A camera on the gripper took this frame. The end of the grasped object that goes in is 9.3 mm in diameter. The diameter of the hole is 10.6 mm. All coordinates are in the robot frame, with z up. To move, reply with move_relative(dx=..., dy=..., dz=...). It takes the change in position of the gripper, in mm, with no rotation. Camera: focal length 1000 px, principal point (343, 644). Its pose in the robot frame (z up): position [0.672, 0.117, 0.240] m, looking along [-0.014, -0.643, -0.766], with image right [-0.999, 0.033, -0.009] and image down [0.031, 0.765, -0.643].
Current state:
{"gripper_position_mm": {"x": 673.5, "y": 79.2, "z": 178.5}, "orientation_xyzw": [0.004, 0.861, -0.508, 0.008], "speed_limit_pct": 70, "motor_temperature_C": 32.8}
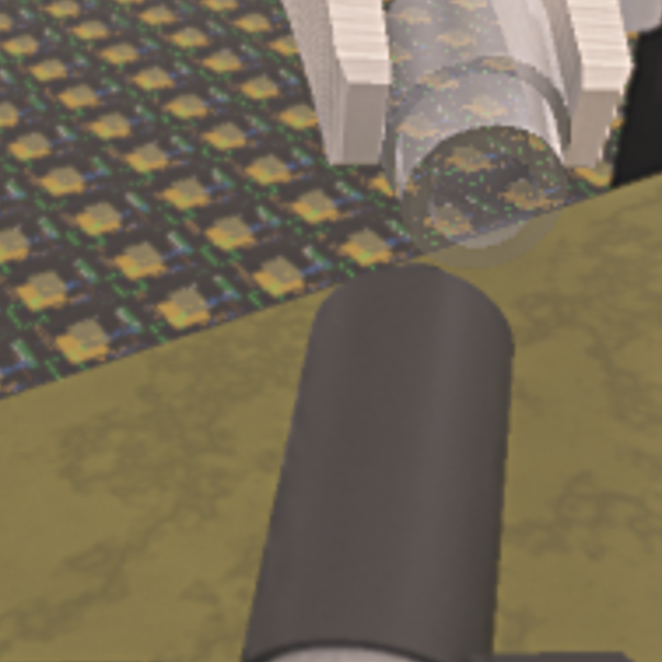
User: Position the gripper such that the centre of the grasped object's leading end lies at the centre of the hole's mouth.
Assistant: move_relative(dx=-7.0, dy=-10.4, dz=3.9)
